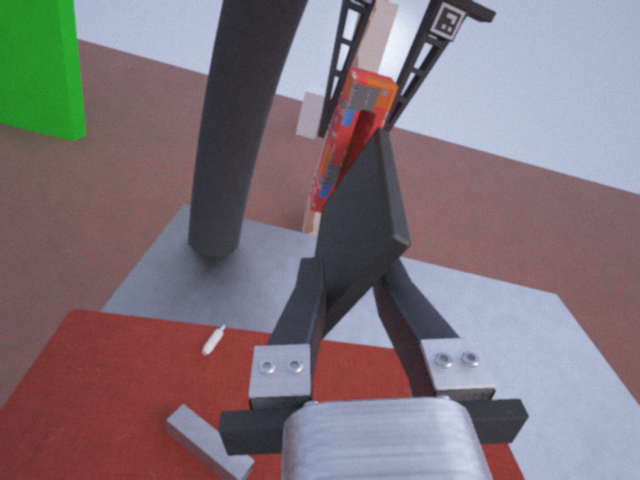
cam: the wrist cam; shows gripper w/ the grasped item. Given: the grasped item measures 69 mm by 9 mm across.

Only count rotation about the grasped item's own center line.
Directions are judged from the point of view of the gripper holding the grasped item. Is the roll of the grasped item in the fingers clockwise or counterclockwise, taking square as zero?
clockwise
